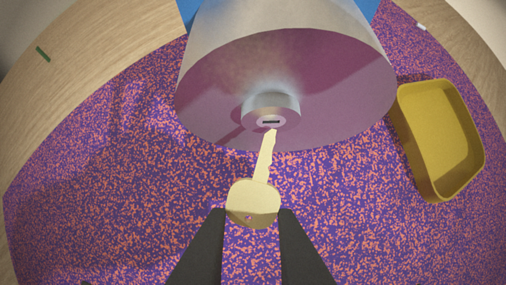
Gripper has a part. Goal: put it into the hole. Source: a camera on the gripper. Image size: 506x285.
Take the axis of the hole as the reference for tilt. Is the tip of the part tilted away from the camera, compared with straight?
No
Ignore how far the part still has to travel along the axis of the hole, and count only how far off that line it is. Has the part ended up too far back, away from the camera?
Yes
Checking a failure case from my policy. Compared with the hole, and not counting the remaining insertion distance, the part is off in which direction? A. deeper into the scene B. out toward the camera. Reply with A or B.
A
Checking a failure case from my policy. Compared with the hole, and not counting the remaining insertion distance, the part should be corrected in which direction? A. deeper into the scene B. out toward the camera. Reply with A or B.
B
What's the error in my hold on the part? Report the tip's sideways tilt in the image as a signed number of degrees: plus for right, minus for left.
19°
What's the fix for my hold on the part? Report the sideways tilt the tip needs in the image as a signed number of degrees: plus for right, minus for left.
-19°
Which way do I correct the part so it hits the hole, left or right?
left
